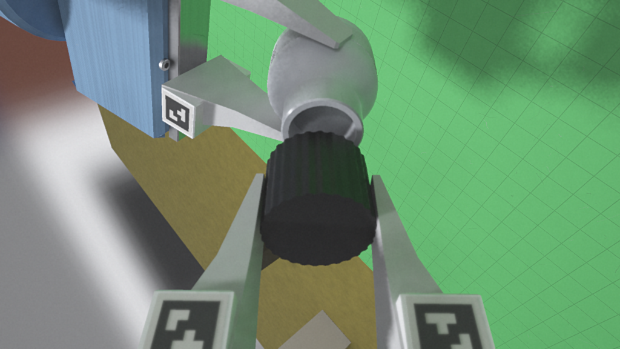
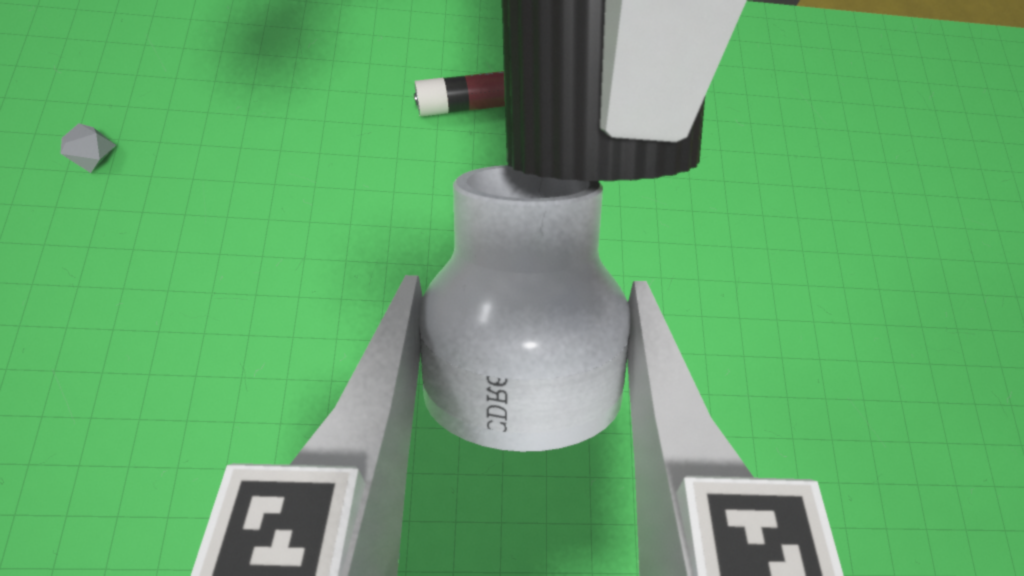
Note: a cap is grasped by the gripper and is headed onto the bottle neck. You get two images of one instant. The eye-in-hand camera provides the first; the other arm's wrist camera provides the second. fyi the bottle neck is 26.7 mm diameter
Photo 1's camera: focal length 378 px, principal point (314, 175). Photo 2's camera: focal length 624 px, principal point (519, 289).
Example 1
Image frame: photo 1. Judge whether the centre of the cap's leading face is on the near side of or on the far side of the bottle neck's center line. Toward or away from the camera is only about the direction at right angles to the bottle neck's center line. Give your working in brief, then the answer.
Photo 1: leading end at (316, 170), bottle neck at (322, 134)
Photo 2: leading end at (601, 160), bottle neck at (528, 181)
Let g be the gap along the axis, d the offset away from photo 1's camera, and s the offset to the right in photo 1
s ≈ -1.8 mm
In photo 1 it looks 12.3 mm out along the axis: 0.63 g + 0.77 d + 0.01 s = 12.3
In photo 2 it looks 4.0 mm out along the axis: 0.97 g + 0.06 d + 0.24 s = 4.0
Solving: g = 3.8 mm, d = 12.9 mm
Answer: far side

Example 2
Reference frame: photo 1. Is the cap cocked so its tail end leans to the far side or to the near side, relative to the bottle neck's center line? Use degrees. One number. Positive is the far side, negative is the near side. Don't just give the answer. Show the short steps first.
Leading end at (316, 170)
20 mm back along its center line: (318, 216)
If it were straight, that would be at (315, 217)
The difference has a component of 1.4 px to the near side
At about 2.08 px/mm, that's 1.4 / 2.08 = 0.7 mm
Its tail end leans asin(0.7 / 20) = 2° that way, so its leading end points to the far side
Answer: -2

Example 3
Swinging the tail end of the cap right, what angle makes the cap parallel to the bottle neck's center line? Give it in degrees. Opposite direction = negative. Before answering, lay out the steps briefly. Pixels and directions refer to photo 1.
Leading end at (316, 170)
20 mm back along its center line: (318, 216)
If it were straight, that would be at (315, 217)
The difference has a component of 2.6 px right
At about 3.33 px/mm, that's 2.6 / 3.33 = 0.8 mm
Its tail end leans asin(0.8 / 20) = 2° that way, so its leading end points left
Answer: -2
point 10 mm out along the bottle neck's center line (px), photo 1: (322, 155)
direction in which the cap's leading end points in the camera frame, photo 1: [-0.02, -0.69, 0.73]
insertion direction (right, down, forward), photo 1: [0.02, -0.71, 0.70]
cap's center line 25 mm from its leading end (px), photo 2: (605, 5)
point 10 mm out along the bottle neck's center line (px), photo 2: (529, 123)
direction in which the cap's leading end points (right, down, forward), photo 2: [0.02, 0.92, 0.38]
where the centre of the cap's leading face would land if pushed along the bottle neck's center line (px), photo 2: (599, 180)
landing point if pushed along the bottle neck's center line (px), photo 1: (316, 163)
